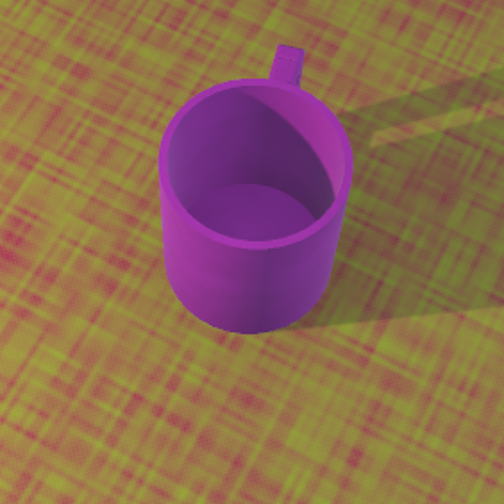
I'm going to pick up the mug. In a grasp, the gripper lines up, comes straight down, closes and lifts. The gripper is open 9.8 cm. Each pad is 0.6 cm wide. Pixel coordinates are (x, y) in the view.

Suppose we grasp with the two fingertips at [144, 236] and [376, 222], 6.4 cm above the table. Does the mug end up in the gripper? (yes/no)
yes
